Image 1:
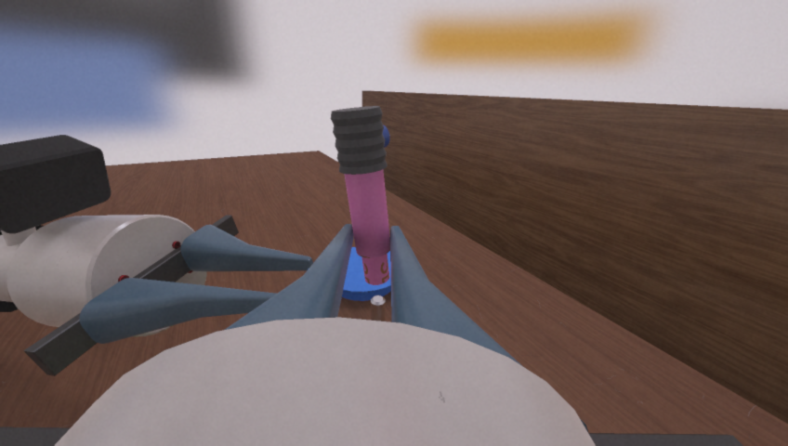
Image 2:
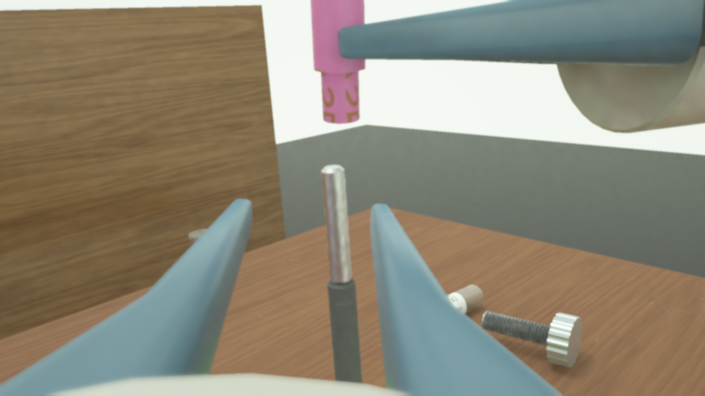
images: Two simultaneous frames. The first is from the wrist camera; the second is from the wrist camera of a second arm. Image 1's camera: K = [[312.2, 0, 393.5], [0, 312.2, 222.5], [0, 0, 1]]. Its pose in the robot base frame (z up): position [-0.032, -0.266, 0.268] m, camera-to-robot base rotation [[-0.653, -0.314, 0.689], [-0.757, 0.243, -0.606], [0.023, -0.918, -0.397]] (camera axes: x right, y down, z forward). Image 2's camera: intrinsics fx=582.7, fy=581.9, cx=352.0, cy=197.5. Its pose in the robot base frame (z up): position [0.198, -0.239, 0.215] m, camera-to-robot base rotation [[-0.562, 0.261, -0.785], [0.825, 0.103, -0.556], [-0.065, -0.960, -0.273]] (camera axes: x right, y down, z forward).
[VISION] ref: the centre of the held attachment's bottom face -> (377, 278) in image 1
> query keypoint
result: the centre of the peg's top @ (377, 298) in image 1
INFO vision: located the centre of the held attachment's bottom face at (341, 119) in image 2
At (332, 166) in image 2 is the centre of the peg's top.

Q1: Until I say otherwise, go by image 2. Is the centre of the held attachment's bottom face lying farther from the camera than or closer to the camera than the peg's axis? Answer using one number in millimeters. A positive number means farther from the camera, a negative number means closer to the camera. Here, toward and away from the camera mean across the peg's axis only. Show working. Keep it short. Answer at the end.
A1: Image 2: bottom at (341, 119), peg at (332, 166)
Image 1: bottom at (377, 278), peg at (377, 298)
Let g be the gap along the axis, d the offset away from image 2's camera, and s the offset to the right in image 2
s ≈ 3.6 mm
In image 2 it looks 13.5 mm out along the axis: 0.98 g + 0.22 d = 13.5
In image 1 it looks -0.3 mm across the axis (right is positive): 0.96 d - 0.26 s = -0.3
Solving: g = 13.6 mm, d = 0.7 mm
So: +0.7

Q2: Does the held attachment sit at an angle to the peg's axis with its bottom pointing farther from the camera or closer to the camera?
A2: farther

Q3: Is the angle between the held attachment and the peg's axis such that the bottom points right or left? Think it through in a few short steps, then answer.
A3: Bottom at (341, 119)
30 mm back along its center line: (337, 11)
If it were straight, that would be at (333, 11)
The difference has a component of 3.8 px right
At about 3.65 px/mm, that's 3.8 / 3.65 = 1.0 mm
Its upper end leans asin(1.0 / 30) = 2° that way, so its bottom points left
So: left

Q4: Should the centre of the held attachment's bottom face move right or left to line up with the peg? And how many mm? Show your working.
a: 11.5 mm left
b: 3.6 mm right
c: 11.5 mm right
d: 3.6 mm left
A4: Bottom at (341, 119), peg at (332, 166)
Gap along the axis ≈ 13.7 mm
Pushed straight on, it lands at (344, 165)
Its miss has a component of 12.2 px right
Scale that way ≈ 3.37 px/mm
Offset = 12.2 / 3.37 = 3.6 mm
So: d
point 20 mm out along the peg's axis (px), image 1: (378, 261)
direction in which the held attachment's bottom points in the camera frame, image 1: [0.09, 0.91, 0.41]
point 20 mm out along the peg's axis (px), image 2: (327, 99)
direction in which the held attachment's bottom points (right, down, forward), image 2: [0.03, 0.93, 0.37]
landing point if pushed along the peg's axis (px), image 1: (377, 303)
